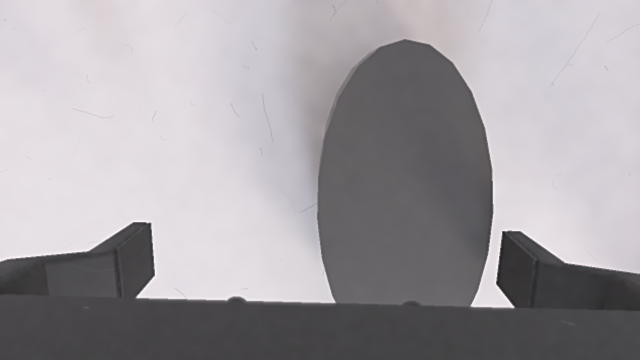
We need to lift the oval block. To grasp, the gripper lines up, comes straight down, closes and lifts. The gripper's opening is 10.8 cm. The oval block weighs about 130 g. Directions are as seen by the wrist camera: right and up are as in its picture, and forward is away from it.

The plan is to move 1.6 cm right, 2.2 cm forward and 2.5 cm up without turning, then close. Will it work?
Yes

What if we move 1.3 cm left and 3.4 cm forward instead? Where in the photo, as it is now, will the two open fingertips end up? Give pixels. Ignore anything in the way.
(151, 235) and (428, 242)

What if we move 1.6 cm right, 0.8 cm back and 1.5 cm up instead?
(195, 204) and (562, 212)

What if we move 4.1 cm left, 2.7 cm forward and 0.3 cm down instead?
(69, 245) and (358, 252)
